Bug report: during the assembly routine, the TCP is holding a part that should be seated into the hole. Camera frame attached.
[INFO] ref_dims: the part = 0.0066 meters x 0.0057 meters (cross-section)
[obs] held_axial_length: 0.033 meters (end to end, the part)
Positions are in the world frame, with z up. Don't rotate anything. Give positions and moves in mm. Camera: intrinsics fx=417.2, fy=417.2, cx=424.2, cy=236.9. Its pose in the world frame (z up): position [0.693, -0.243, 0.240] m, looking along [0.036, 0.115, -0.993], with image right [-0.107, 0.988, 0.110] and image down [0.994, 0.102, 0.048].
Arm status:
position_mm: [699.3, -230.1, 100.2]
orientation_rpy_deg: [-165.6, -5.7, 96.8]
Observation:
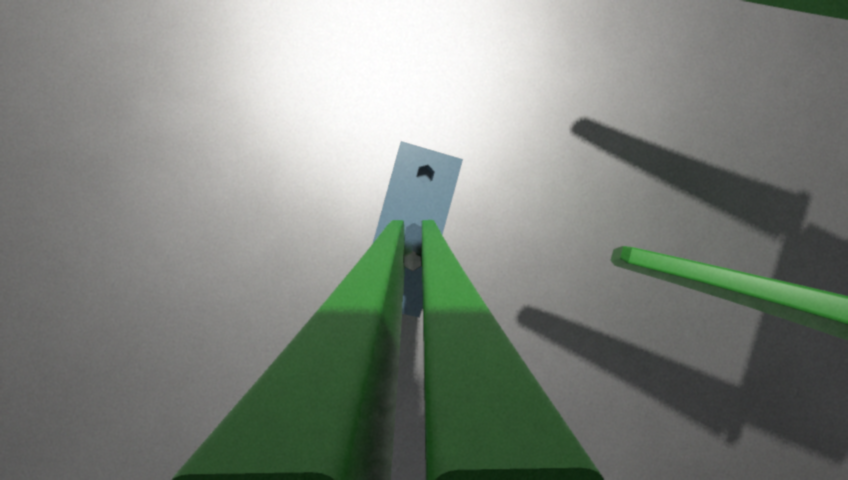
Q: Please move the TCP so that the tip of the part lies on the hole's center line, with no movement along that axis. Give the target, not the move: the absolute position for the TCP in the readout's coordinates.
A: [677.3, -227.9, 100.2]
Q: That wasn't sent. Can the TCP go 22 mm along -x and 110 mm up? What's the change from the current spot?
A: [-22.0, 0.0, 110.0]
